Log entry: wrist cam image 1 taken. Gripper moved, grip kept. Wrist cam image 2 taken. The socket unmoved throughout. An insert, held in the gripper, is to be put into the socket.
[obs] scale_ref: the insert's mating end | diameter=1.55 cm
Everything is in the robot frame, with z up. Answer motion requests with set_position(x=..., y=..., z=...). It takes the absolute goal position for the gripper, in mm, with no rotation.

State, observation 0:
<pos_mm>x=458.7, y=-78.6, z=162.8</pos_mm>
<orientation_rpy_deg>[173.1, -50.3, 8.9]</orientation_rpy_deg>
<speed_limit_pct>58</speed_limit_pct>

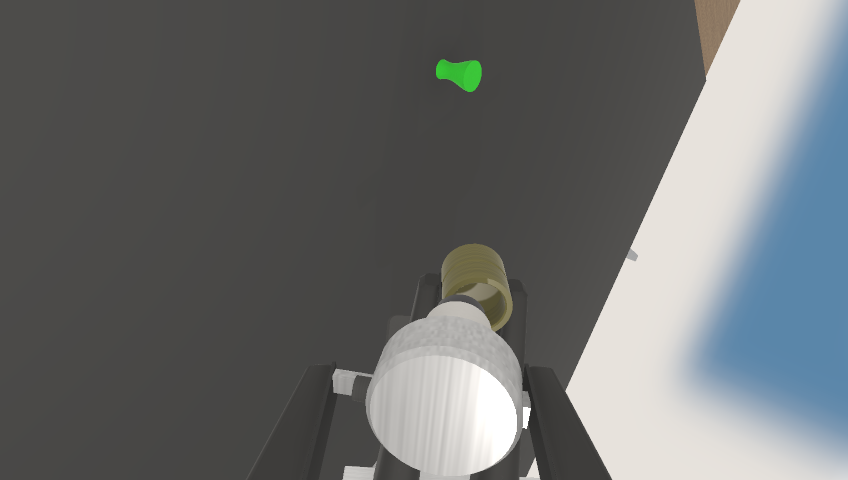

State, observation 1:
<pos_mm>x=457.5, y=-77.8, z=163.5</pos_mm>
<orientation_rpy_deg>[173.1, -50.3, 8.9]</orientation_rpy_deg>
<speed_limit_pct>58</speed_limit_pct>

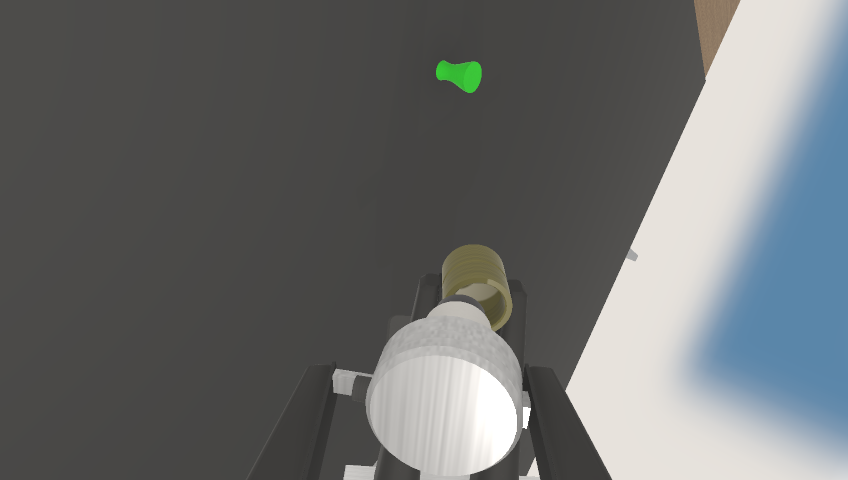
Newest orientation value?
[173.1, -50.3, 8.9]
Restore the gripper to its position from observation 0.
set_position(x=458.7, y=-78.6, z=162.8)
